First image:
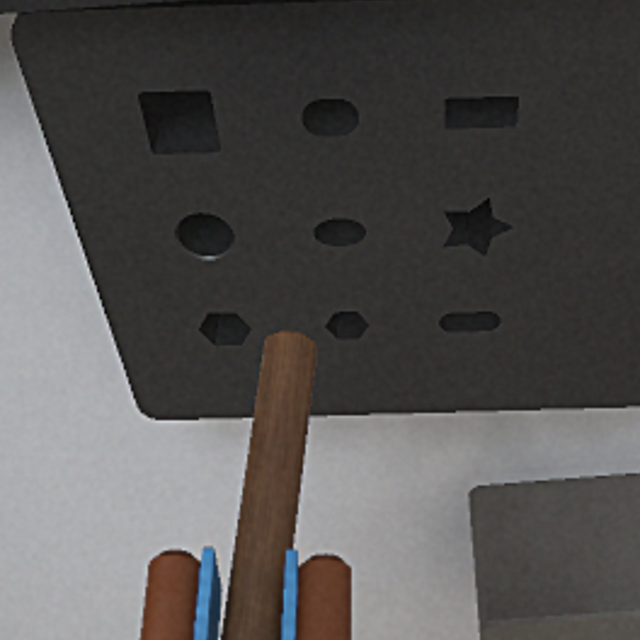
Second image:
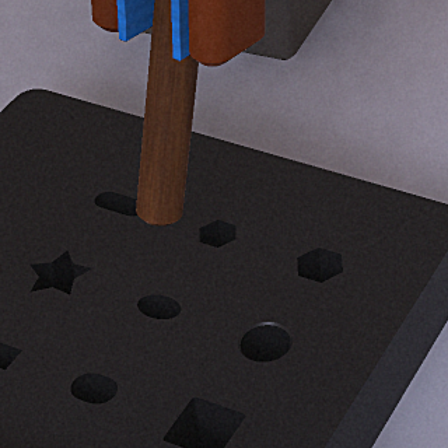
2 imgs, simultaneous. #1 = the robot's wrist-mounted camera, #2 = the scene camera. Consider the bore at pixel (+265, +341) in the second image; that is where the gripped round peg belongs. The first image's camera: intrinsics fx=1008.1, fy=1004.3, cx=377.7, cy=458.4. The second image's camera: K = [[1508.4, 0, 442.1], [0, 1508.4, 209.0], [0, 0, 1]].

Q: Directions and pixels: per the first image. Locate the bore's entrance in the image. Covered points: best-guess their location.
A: x=205, y=237
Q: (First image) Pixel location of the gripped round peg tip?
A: x=291, y=339
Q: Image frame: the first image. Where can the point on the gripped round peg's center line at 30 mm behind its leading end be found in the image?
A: x=255, y=606
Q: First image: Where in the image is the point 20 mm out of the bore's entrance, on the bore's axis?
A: x=188, y=354
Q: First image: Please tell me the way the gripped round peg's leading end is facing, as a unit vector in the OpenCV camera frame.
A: [0.08, -0.91, 0.40]
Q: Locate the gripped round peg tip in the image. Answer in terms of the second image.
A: x=158, y=217
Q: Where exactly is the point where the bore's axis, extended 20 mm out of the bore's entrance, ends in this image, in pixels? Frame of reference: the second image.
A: x=251, y=233
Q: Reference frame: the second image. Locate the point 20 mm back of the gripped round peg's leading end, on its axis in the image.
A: x=172, y=78
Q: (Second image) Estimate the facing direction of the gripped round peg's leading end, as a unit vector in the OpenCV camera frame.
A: [-0.18, 0.84, 0.52]
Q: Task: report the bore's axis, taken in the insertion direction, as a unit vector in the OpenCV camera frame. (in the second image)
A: [0.01, 0.74, 0.67]
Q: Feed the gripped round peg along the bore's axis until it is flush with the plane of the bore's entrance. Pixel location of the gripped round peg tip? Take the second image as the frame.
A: x=179, y=329
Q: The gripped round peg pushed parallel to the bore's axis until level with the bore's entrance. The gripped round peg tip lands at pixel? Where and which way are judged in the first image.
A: x=299, y=217
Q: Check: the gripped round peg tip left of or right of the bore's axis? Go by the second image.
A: left
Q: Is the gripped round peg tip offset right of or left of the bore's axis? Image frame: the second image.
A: left
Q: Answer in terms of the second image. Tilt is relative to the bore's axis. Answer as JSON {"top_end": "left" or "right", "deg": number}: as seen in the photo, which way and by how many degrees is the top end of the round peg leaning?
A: {"top_end": "right", "deg": 13}
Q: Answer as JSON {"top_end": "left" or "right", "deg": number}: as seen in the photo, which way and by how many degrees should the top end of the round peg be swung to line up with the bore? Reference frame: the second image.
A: {"top_end": "left", "deg": 13}
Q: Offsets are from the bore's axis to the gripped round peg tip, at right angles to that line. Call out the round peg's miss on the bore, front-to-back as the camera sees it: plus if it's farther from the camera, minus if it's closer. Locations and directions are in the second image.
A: +4.9 mm
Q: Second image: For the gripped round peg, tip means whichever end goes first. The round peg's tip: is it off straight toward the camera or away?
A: Toward, by 8°.
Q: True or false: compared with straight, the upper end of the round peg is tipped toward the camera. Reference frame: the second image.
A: False
